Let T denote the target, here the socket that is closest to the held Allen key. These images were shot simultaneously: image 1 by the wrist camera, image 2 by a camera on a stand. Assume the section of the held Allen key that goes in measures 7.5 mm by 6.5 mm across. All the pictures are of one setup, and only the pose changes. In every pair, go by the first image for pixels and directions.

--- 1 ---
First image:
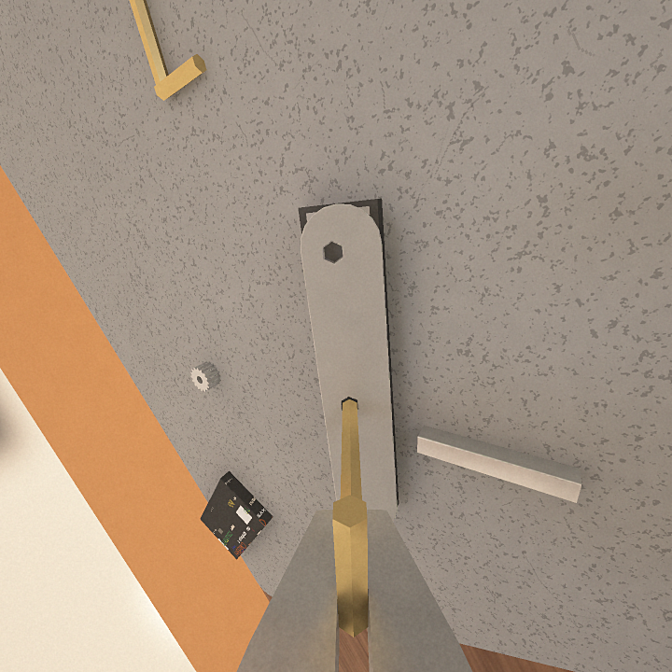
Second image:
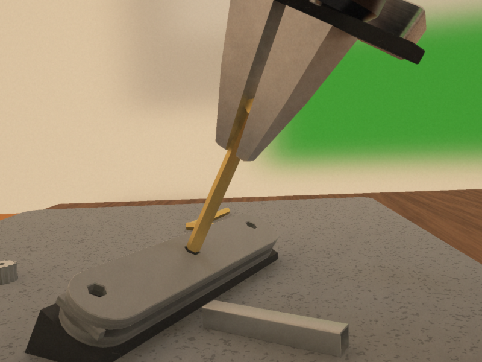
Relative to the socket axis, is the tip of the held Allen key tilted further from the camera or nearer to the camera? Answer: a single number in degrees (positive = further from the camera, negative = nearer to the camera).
0
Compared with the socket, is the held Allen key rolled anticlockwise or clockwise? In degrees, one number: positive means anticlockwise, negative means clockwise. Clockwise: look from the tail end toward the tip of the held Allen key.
-4
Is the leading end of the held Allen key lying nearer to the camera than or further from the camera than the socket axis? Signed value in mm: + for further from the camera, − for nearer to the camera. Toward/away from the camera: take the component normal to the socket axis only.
0
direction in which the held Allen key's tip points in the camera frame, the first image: [0.02, -0.36, 0.93]

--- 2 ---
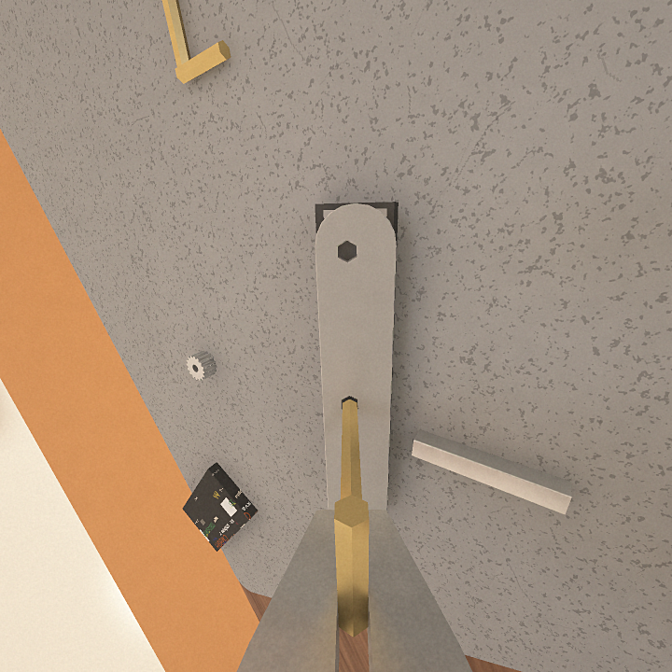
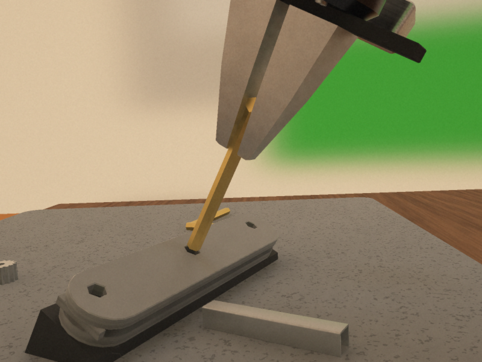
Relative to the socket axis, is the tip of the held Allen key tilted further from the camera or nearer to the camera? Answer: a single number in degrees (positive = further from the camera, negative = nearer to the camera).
0
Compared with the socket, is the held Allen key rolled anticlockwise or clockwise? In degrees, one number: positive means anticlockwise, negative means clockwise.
0
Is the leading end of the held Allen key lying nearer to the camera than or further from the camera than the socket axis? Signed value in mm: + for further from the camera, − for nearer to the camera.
0
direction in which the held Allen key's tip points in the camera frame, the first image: [0.02, -0.36, 0.93]

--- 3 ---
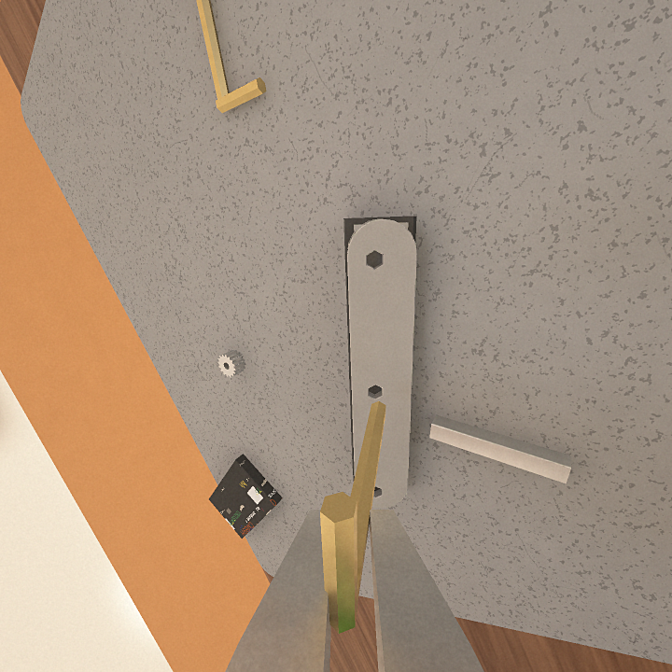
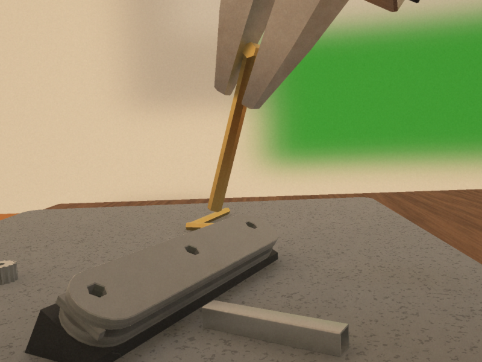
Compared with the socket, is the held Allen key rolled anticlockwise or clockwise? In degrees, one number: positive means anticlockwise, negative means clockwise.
-1
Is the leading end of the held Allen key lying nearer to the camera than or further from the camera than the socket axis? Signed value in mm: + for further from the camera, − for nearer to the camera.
-6
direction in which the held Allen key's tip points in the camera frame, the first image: [0.21, -0.34, 0.92]

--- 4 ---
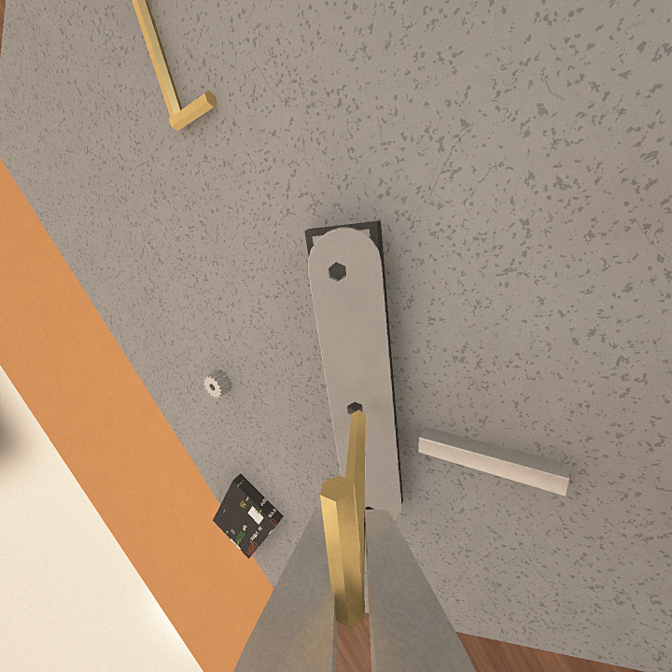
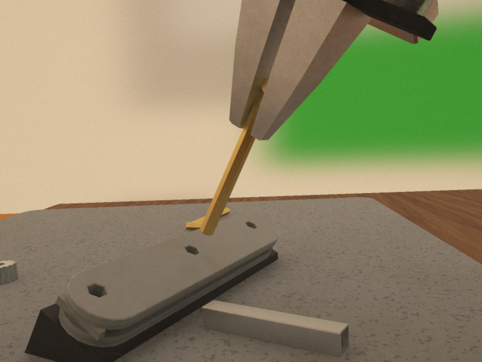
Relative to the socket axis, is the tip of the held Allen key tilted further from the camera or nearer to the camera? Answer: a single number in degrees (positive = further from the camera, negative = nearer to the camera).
+6
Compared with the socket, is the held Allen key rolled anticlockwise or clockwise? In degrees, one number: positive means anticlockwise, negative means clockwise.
-2
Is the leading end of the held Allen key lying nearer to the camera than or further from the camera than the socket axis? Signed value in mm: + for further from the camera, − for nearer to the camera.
-3
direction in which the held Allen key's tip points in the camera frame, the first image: [0.08, -0.26, 0.96]

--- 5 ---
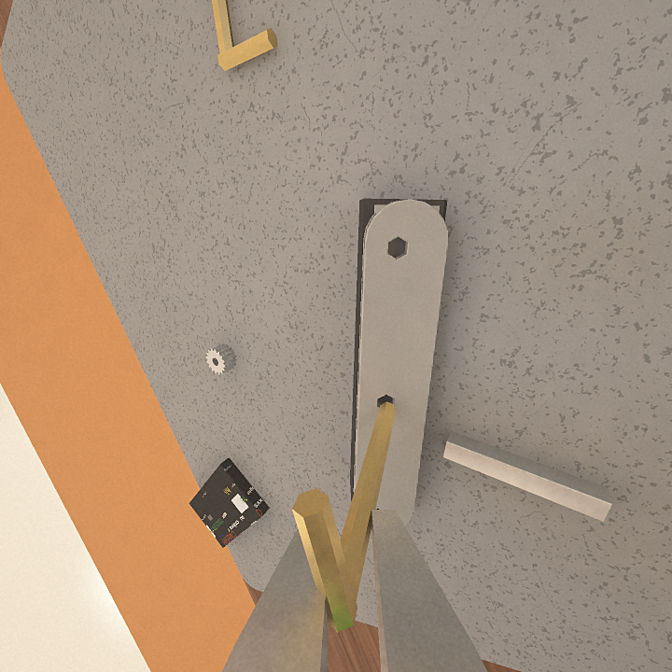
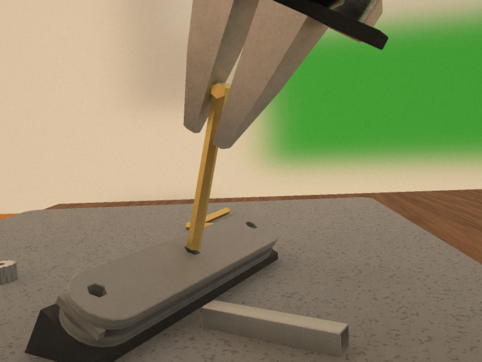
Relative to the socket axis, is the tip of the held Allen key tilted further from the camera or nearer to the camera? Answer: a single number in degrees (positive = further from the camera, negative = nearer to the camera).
+3
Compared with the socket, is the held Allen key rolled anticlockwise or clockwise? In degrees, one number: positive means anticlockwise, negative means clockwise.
+13
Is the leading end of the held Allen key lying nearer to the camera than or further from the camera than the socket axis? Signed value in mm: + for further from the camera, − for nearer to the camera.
+2
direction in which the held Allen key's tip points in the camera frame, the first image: [0.27, -0.34, 0.90]

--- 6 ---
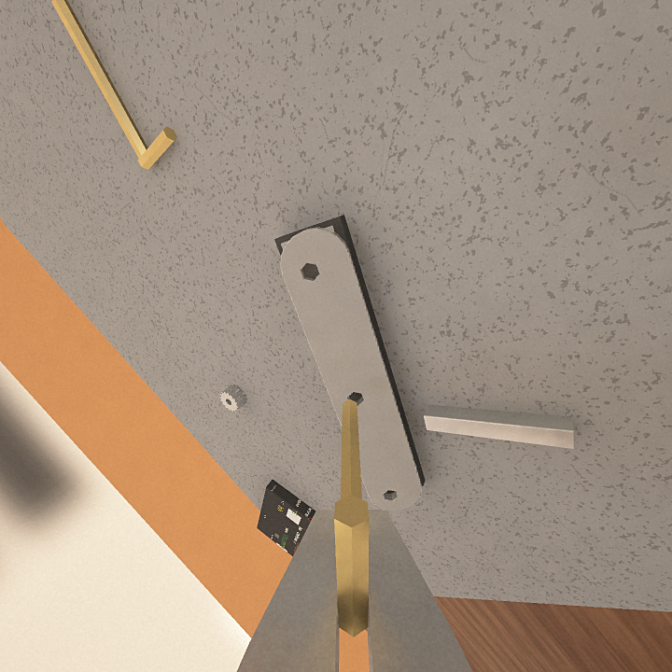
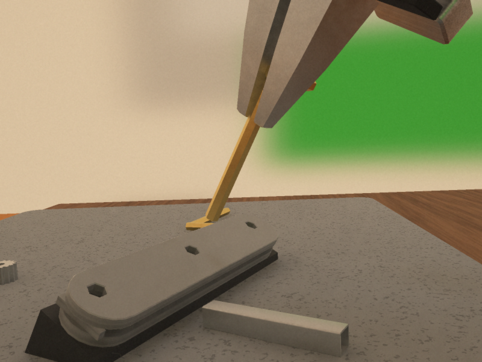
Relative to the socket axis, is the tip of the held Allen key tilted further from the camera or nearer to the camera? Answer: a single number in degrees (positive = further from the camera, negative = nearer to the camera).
0
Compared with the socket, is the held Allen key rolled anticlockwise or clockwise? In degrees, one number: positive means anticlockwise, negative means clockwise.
-17
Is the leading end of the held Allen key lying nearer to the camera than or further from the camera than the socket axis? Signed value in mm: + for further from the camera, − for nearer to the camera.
-7
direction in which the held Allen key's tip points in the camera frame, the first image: [0.02, -0.36, 0.93]
